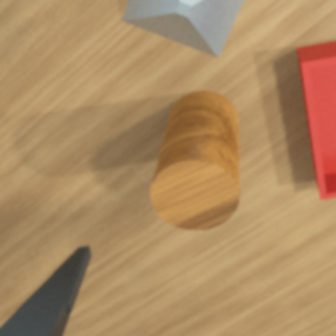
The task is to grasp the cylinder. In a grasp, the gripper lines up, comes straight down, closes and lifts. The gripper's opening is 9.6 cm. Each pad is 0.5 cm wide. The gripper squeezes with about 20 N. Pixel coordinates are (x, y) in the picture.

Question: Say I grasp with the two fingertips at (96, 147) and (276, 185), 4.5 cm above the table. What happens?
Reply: It's held firmly, and lifts cleanly.
